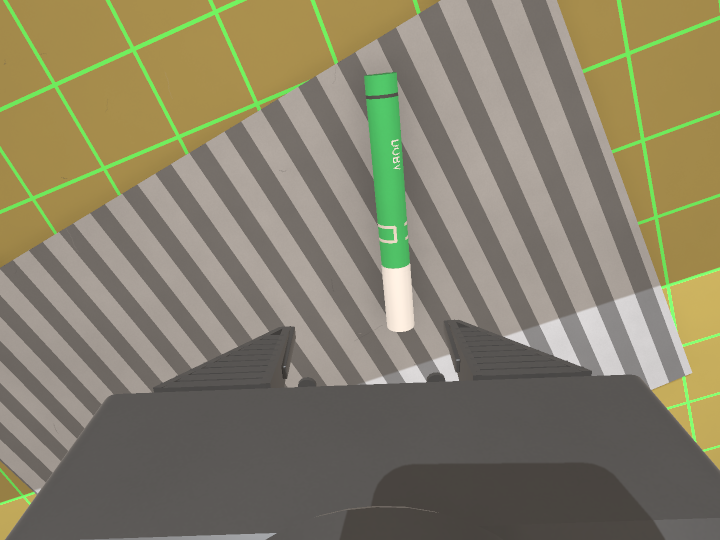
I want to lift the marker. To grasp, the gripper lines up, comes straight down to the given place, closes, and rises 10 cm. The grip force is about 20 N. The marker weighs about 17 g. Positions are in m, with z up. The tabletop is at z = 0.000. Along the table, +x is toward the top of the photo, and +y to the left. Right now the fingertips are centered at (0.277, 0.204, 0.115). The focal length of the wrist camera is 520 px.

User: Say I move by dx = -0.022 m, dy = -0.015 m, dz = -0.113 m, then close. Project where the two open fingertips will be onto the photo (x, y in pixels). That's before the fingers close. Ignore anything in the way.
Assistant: (344, 266) and (437, 262)

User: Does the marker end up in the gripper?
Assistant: Yes.

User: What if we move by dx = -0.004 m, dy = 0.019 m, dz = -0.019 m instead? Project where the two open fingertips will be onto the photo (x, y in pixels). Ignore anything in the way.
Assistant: (253, 316) and (387, 310)

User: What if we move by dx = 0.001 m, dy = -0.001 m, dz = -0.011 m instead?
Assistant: (301, 316) and (442, 310)

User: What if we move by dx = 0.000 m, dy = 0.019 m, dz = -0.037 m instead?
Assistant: (259, 288) and (384, 283)

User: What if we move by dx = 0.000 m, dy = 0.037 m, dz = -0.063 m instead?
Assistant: (230, 264) and (343, 260)
